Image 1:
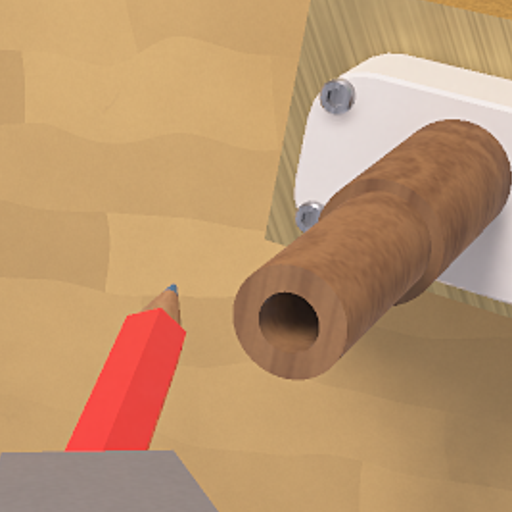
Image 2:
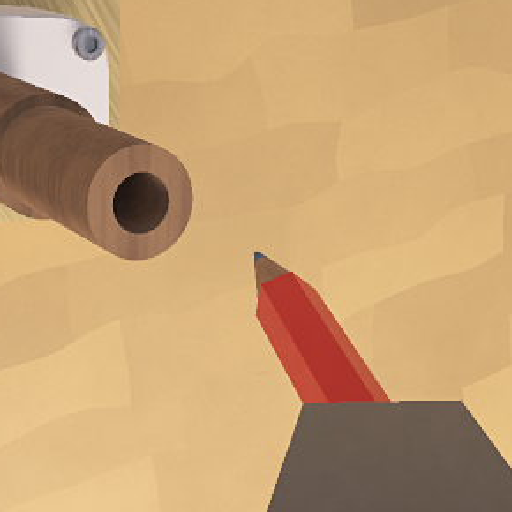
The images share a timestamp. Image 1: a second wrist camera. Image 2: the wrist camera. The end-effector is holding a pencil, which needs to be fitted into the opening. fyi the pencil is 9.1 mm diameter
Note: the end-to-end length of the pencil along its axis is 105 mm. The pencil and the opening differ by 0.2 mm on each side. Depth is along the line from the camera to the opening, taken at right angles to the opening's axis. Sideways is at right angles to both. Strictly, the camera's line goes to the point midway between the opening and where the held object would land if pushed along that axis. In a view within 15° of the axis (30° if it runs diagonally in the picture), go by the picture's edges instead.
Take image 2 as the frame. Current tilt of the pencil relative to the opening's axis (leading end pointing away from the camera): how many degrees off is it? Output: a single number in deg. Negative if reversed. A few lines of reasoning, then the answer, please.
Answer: Leading end at (256, 254)
30 mm back along its center line: (302, 330)
If it were straight, that would be at (371, 309)
The difference has a component of 44.6 px towards the camera
At about 5.76 px/mm, that's 44.6 / 5.76 = 7.7 mm
Its rear end leans asin(7.7 / 30) = 15° that way, so its leading end points away from the camera
Answer: 15

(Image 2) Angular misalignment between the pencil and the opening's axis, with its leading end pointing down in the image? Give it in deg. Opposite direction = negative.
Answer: -13

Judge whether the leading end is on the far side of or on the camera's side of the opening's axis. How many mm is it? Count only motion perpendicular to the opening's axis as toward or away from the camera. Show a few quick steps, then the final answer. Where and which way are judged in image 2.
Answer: Image 2: leading end at (256, 254), opening at (141, 203)
Image 1: leading end at (173, 286), opening at (288, 323)
Let g be the gap along the axis, d the offset away from image 2's camera, and s the offset downward in image 2
s ≈ -0.6 mm
In image 2 it looks 18.9 mm out along the axis: 0.49 g + 0.87 d = 18.9
In image 1 it looks -14.6 mm across the axis (down is positive): -0.99 d - 0.11 s = -14.6
Solving: g = 12.3 mm, d = 14.8 mm
Answer: Far side, 14.8 mm
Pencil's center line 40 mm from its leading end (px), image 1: (125, 406)
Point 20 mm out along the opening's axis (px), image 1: (229, 376)
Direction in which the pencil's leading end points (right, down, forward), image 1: [0.23, -0.47, 0.85]
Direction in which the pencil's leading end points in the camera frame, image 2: [-0.25, -0.46, 0.85]
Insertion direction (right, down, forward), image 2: [-0.56, -0.36, 0.75]
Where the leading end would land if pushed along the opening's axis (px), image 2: (216, 235)
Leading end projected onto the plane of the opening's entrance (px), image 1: (212, 258)

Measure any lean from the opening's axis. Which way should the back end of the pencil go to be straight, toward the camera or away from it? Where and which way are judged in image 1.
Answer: Away from the camera, by 15°.

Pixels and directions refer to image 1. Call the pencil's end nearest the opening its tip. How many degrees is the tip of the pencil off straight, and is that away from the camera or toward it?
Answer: 15°, away from the camera
